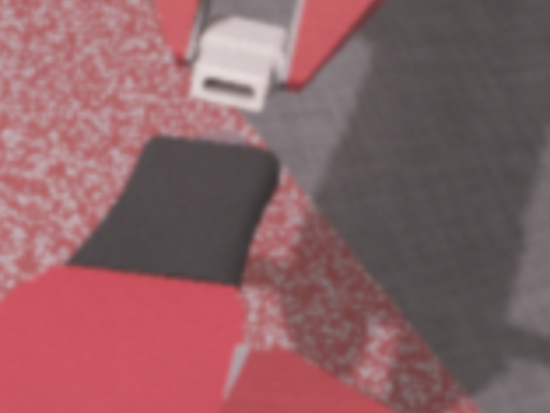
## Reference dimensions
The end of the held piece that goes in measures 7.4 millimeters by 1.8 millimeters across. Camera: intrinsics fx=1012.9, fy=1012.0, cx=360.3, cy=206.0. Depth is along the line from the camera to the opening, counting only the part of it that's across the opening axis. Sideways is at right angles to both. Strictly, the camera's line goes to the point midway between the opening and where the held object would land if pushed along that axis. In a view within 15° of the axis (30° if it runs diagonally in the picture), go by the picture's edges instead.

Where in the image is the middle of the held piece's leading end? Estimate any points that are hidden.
(226, 134)
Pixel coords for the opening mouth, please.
(228, 89)
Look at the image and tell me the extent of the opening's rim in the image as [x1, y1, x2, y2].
[201, 76, 256, 102]
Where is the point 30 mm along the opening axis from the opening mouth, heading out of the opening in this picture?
(196, 167)
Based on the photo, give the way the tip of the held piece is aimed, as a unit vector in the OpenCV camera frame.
[0.05, -0.42, 0.91]
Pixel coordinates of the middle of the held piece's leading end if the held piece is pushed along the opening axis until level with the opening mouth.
(249, 75)
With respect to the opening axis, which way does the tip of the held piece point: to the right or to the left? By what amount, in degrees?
2 deg right
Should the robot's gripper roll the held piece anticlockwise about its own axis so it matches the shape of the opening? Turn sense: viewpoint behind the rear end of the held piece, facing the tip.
No
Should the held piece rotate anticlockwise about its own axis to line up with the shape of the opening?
No
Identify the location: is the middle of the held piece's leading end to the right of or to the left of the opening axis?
Right
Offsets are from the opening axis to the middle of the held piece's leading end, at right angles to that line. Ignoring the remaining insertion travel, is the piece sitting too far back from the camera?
No.
